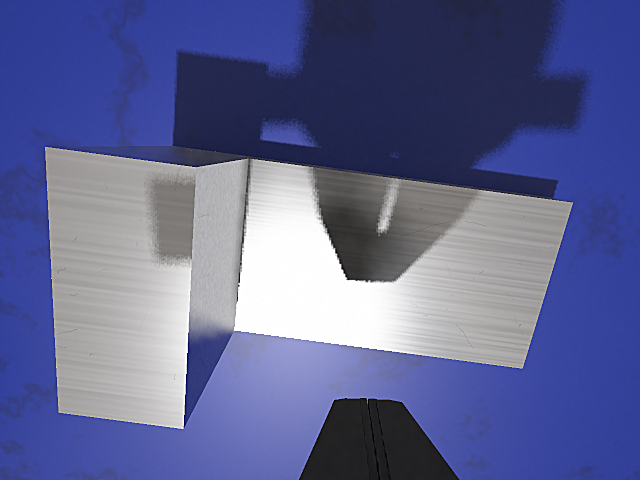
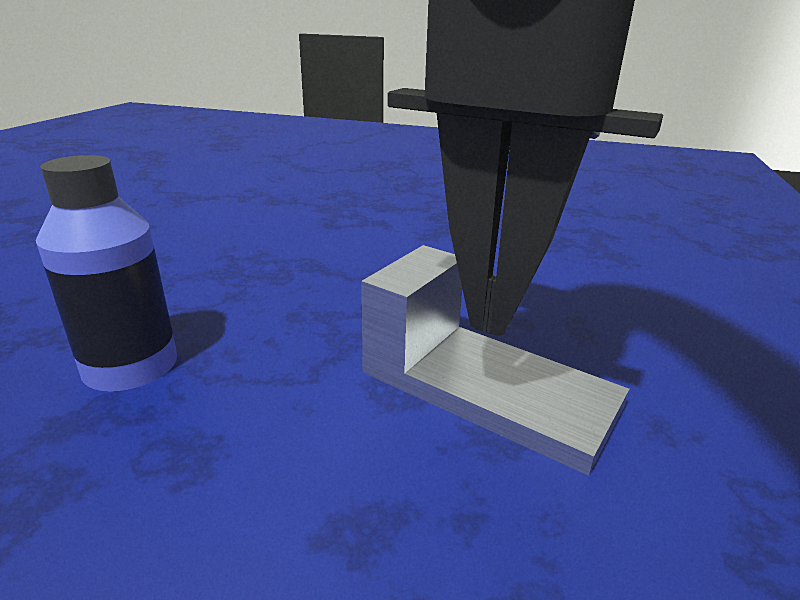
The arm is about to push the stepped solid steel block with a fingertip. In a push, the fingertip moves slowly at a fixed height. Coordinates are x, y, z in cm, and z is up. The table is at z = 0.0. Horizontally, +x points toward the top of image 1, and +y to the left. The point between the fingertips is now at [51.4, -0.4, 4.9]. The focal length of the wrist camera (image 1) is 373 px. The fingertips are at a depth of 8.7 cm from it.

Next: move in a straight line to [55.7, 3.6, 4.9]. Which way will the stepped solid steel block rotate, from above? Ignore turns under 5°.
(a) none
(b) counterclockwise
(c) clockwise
a
